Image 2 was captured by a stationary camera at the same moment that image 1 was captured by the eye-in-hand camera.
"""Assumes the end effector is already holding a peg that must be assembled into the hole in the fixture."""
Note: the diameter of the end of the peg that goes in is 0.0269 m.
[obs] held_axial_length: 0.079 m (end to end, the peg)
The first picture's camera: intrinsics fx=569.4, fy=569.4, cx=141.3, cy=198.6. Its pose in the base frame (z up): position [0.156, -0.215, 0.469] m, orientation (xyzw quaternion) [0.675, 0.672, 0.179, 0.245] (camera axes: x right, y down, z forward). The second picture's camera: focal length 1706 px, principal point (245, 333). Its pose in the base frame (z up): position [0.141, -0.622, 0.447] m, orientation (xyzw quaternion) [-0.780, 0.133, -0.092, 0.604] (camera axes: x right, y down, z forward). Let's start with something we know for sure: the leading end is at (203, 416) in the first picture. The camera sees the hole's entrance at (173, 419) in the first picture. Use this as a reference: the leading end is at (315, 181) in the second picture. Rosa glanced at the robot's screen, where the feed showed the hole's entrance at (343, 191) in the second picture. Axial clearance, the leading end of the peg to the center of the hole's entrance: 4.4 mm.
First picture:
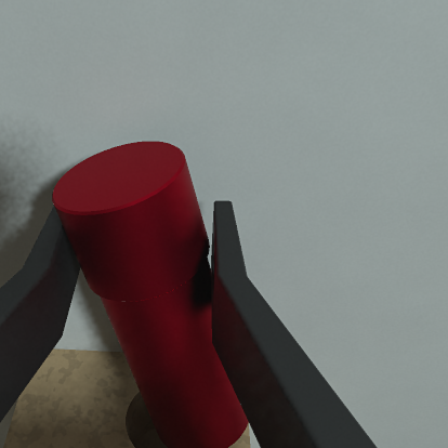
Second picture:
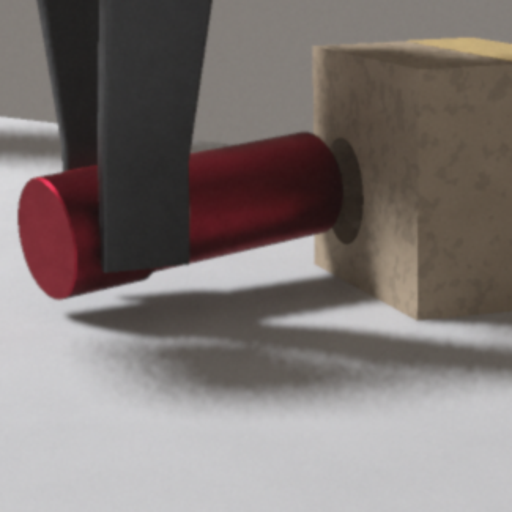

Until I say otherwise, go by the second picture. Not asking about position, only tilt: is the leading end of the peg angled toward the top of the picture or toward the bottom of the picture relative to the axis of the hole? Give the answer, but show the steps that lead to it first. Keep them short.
Leading end at (315, 181)
50 mm back along its center line: (150, 217)
If it were straight, that would be at (129, 195)
The difference has a component of 22.6 px toward the bottom of the picture
At about 4.04 px/mm, that's 22.6 / 4.04 = 5.6 mm
Its rear end leans asin(5.6 / 50) = 6° that way, so its leading end points toward the top of the picture
Answer: up
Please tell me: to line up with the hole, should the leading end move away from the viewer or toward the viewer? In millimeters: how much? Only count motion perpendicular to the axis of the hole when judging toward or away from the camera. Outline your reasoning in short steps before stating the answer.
The second picture: leading end at (315, 181), hole at (343, 191)
The first picture: leading end at (203, 416), hole at (173, 419)
Let g be the gap along the axis, d the offset away from the second picture's camera, and s the offset downward in the second picture
s ≈ -2.9 mm
In the second picture it looks 7.0 mm out along the axis: 0.93 g + 0.36 d = 7.0
In the first picture it looks 8.3 mm across the axis (right is positive): 0.99 d - 0.14 s = 8.3
Solving: g = 4.4 mm, d = 8.0 mm
Answer: toward, 8.0 mm
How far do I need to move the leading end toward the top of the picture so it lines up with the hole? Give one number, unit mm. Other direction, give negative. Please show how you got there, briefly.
Leading end at (315, 181), hole at (343, 191)
Gap along the axis ≈ 4.4 mm
Pushed straight in, it lands at (331, 180)
Its miss has a component of 11.4 px toward the top of the picture
Scale that way ≈ 3.88 px/mm
Offset = 11.4 / 3.88 = 2.9 mm
Answer: -2.9
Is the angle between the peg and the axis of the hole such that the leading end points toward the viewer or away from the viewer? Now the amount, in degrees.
away, 14 degrees
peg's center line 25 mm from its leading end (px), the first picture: (180, 353)
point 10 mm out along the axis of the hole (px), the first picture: (173, 397)
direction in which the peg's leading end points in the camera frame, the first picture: [0.28, 0.83, 0.47]
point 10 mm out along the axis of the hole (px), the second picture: (306, 194)
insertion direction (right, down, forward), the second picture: [0.95, -0.10, 0.30]
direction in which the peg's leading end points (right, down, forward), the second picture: [0.83, -0.22, 0.51]
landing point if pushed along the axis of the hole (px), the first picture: (202, 425)
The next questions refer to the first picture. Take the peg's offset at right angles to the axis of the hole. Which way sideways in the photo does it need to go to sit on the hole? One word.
left
